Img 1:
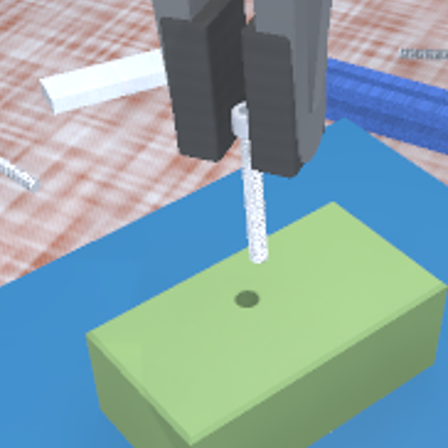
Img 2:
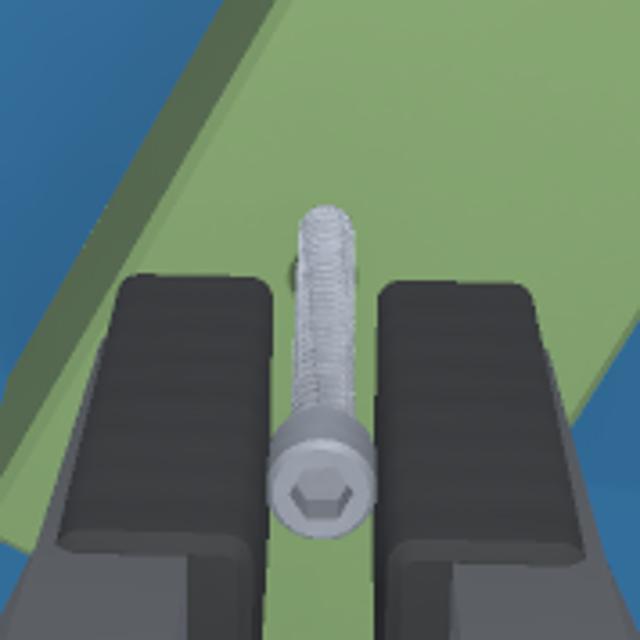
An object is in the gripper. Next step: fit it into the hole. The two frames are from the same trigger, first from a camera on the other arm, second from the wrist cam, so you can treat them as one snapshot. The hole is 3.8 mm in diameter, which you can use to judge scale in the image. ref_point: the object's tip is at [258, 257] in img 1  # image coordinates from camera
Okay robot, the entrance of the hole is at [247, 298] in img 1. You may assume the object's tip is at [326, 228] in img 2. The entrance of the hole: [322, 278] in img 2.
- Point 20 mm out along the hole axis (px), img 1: [244, 199]
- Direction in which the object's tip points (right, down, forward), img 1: [0.07, 0.68, 0.73]
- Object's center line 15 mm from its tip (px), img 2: [324, 356]
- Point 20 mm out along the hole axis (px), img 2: [338, 455]
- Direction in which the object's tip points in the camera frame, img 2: [0.02, -0.22, 0.98]
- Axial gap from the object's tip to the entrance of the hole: 4.5 mm
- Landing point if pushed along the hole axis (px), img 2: [323, 196]
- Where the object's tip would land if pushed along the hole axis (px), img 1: [259, 278]
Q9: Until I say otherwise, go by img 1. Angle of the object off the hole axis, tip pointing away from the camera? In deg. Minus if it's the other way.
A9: -0.8
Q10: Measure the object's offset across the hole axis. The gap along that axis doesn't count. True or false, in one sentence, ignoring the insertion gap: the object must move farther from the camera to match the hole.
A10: False, it must not move farther from the camera.
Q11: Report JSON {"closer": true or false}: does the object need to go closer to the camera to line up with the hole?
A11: {"closer": true}
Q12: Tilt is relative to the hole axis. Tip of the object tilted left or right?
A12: Right
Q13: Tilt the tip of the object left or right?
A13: Left
